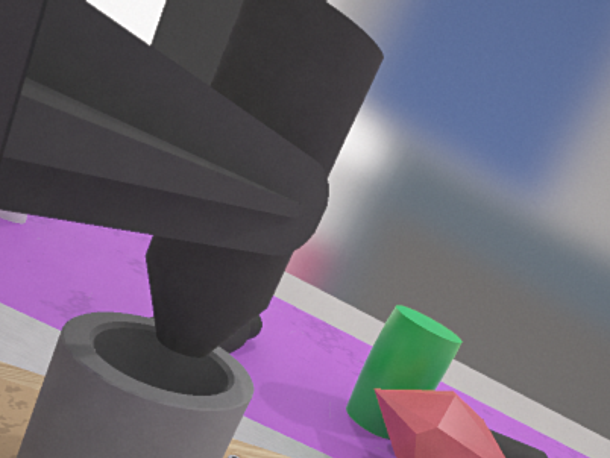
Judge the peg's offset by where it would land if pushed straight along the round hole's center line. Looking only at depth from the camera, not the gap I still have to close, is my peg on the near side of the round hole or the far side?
It's on the far side.
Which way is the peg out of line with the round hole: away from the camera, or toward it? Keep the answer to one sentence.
It is out of line away from the camera.
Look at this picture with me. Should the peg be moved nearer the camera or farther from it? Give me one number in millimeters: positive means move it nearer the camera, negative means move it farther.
+10.2 mm
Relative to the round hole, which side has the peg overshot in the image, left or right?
Right
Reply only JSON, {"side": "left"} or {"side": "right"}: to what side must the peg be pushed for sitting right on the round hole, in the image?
{"side": "left"}
